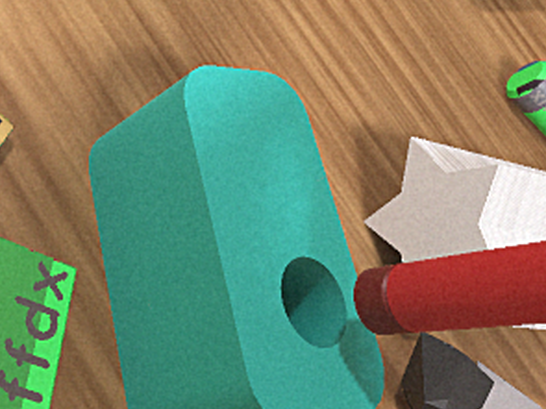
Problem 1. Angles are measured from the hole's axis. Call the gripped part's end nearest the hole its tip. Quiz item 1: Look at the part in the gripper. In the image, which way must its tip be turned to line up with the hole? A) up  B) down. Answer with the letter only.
B

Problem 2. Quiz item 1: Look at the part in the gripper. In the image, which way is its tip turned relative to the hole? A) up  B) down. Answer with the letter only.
A

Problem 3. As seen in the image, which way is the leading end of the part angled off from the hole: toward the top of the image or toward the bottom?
top

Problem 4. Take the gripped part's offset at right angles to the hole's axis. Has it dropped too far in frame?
Yes

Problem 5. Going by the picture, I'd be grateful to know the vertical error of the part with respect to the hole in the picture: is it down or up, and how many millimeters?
Down, 3.2 mm

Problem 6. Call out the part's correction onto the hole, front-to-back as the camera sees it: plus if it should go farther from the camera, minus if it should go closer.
-3.1 mm

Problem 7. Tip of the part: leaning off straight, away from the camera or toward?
Away
